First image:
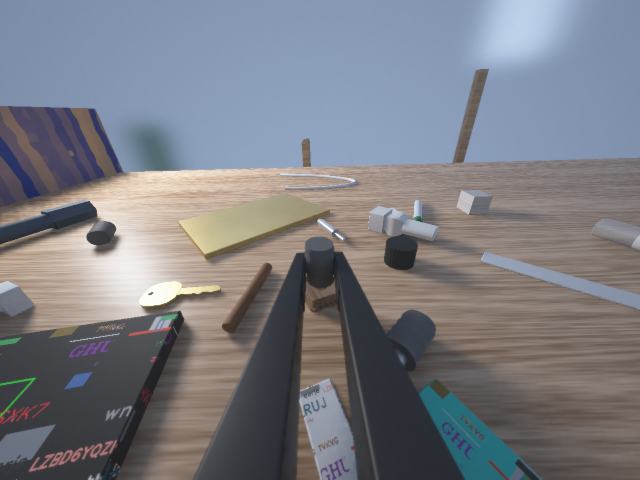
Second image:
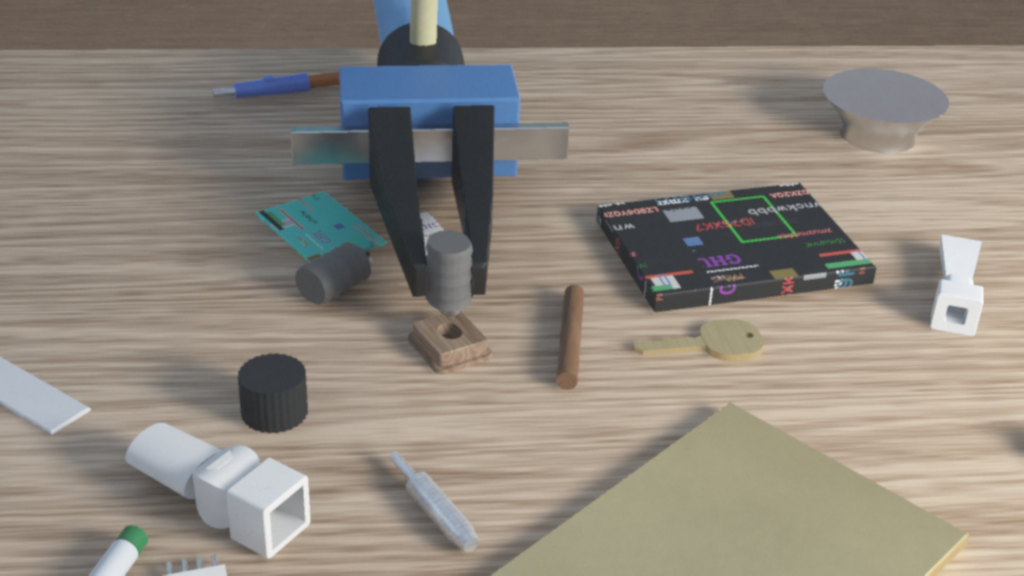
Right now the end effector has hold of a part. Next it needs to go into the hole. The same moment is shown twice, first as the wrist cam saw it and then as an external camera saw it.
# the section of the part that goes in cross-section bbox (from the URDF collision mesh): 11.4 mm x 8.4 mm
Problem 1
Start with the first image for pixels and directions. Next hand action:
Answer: Shift the part 7 mm away from the camera. Then slide it straight in.
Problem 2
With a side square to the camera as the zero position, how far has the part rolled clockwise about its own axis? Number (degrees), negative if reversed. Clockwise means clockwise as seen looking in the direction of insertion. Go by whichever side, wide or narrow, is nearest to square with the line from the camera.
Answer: -24
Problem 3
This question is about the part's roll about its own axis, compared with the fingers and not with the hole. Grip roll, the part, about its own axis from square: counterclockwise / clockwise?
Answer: Counterclockwise
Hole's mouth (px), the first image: [320, 284]
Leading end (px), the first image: [320, 285]
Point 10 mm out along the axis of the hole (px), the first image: [319, 274]
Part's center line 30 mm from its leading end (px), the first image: [319, 248]
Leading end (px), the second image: [448, 309]
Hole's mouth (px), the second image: [449, 331]
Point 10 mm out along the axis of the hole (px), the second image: [450, 311]
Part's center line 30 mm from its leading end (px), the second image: [449, 249]
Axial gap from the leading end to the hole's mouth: 6 mm
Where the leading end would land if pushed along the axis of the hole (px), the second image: [448, 321]
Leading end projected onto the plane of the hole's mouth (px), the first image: [320, 291]
